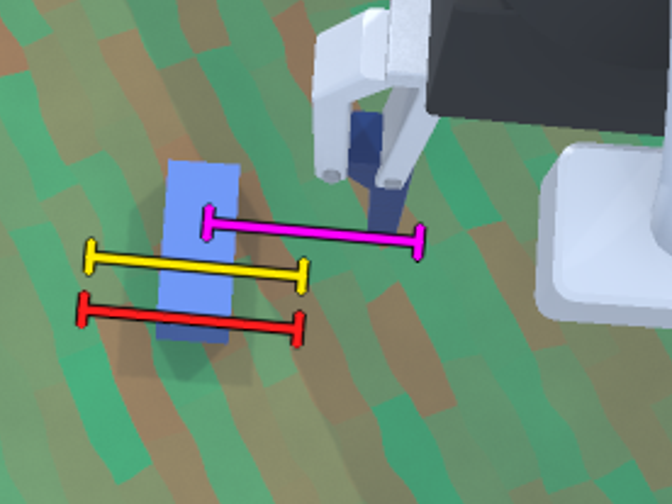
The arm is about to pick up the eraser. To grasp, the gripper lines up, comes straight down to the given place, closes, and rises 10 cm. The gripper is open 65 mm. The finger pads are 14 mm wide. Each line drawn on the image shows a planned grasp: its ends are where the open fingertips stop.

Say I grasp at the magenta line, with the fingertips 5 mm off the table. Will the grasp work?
No
